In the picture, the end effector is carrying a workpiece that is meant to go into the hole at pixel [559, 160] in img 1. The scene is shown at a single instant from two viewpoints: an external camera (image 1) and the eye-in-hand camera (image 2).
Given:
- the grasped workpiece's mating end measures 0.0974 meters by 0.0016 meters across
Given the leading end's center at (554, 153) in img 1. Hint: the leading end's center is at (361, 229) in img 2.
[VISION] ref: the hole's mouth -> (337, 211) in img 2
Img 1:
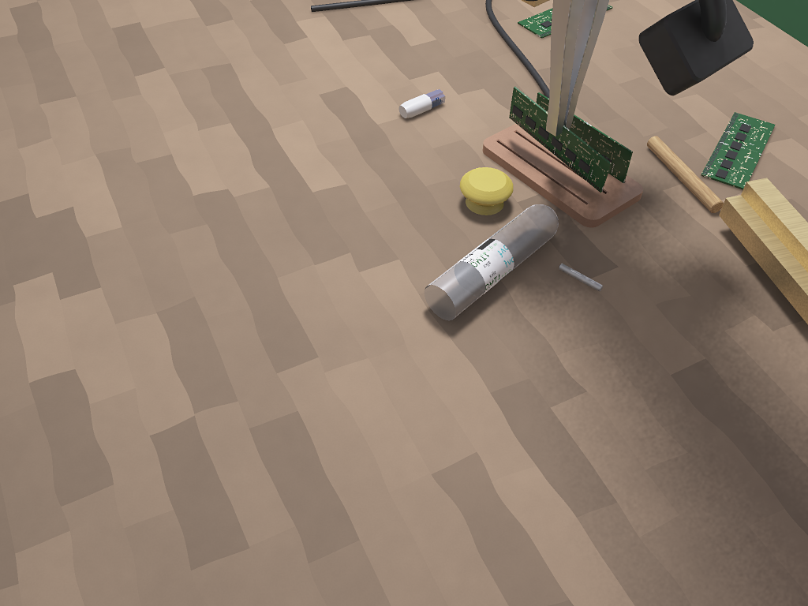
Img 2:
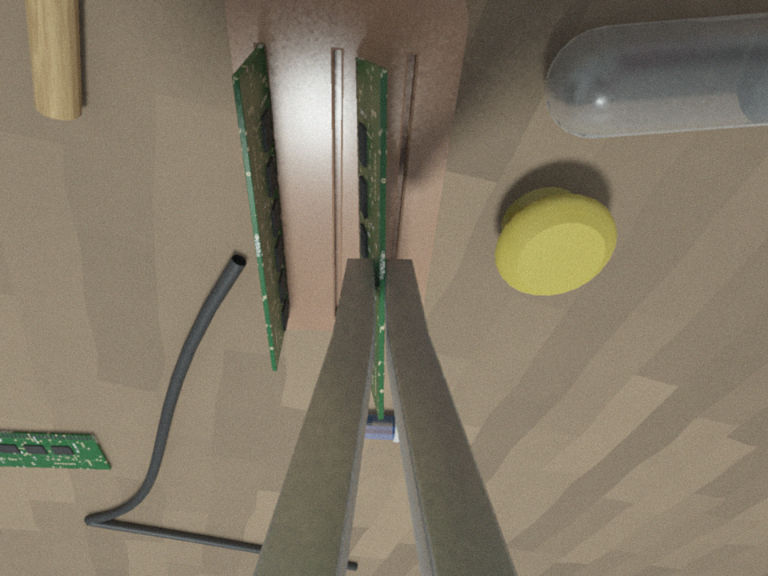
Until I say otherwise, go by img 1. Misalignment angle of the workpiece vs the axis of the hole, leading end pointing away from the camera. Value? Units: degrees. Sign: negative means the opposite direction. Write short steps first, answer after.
Leading end at (554, 153)
20 mm back along its center line: (558, 136)
If it were straight, that would be at (558, 132)
The difference has a component of 3.8 px toward the camera
At about 0.79 px/mm, that's 3.8 / 0.79 = 4.8 mm
Its tail end leans asin(4.8 / 20) = 14° that way, so its leading end points away from the camera
Final answer: 14

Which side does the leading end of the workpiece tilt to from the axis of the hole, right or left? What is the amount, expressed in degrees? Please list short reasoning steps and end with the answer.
Leading end at (554, 153)
20 mm back along its center line: (558, 136)
If it were straight, that would be at (558, 132)
The difference has a component of 0.8 px right
At about 1.35 px/mm, that's 0.8 / 1.35 = 0.6 mm
Its tail end leans asin(0.6 / 20) = 2° that way, so its leading end points left
Final answer: Left, 2°

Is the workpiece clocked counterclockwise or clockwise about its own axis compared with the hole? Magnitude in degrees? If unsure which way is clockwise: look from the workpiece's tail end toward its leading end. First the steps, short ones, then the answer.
Across its leading end, its midline runs from (511, 119) to (598, 190)
Matched to the hole, that would run from (513, 118) to (597, 191)
So it's rolled about 2° counterclockwise
Final answer: Counterclockwise, 2°

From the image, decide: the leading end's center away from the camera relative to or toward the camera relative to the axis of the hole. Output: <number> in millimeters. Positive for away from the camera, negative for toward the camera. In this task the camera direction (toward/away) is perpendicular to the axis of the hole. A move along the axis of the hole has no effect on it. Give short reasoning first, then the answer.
Img 1: leading end at (554, 153), hole at (559, 160)
Img 2: leading end at (361, 229), hole at (337, 211)
Let g be the gap along the axis, d the offset away from img 1's camera, and s the offset to the right in img 1
s ≈ -4.8 mm
In img 1 it looks 4.5 mm out along the axis: 0.8 g + 0.6 d = 4.5
In img 2 it looks 8.1 mm across the axis (right is positive): -0.73 d - 0.69 s = 8.1
Solving: g = 10.5 mm, d = -6.6 mm
Final answer: -6.6

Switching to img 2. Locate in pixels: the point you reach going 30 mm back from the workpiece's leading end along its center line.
(379, 273)

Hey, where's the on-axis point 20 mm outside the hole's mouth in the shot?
(333, 245)

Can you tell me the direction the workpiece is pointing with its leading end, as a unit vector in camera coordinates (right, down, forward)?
[-0.20, -0.50, 0.85]

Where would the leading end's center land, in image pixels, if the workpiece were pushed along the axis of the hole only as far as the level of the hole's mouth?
(361, 211)

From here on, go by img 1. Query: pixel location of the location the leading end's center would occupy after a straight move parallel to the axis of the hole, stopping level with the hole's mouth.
(552, 164)
